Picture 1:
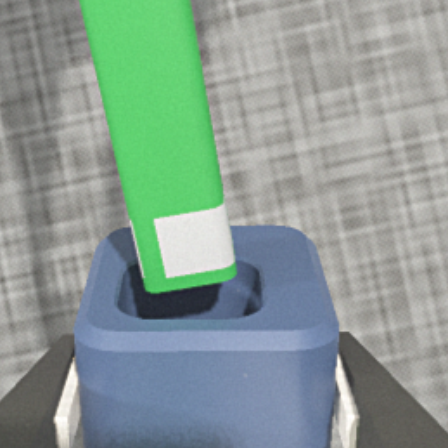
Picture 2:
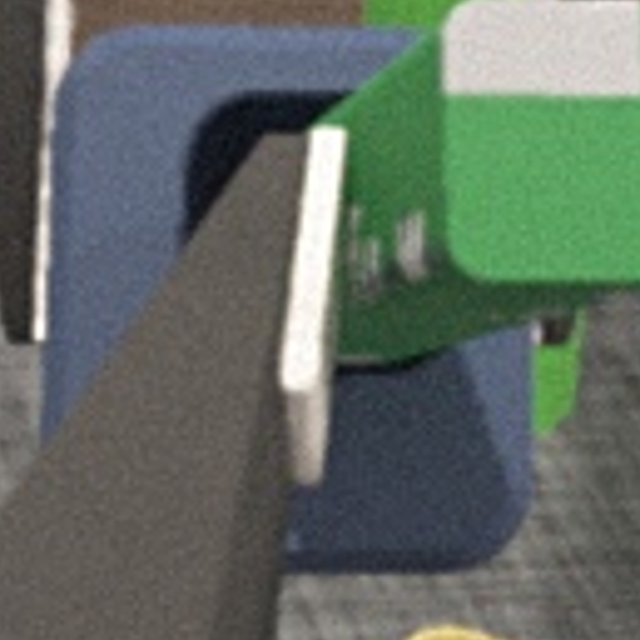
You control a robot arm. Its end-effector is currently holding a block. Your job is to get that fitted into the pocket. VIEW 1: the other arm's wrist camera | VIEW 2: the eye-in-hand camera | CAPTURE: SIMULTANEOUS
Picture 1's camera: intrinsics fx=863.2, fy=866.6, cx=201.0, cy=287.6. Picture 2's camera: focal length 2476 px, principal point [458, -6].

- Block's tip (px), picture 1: [190, 267]
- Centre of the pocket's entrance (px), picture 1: [190, 284]
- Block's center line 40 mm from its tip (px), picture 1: [138, 9]
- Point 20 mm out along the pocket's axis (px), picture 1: [188, 161]
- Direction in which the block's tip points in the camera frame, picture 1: [0.17, 0.88, 0.44]
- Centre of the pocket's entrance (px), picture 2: [321, 234]
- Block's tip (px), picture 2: [321, 271]
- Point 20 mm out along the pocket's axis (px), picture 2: [324, 206]
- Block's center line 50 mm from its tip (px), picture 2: [469, 196]
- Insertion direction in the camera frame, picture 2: [-0.07, 0.19, 0.98]
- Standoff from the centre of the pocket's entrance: 0.15 cm
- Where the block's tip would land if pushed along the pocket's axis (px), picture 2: [321, 272]
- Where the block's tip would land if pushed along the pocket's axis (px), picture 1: [190, 276]
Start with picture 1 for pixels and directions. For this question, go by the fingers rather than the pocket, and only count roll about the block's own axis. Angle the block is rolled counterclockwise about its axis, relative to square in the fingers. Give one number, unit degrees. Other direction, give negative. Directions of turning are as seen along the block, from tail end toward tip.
0
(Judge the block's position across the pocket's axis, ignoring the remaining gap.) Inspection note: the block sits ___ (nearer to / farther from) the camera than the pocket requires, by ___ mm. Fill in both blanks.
Farther from, 3.1 mm
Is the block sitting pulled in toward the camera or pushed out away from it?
Pushed out away from the camera, 3.1 mm.
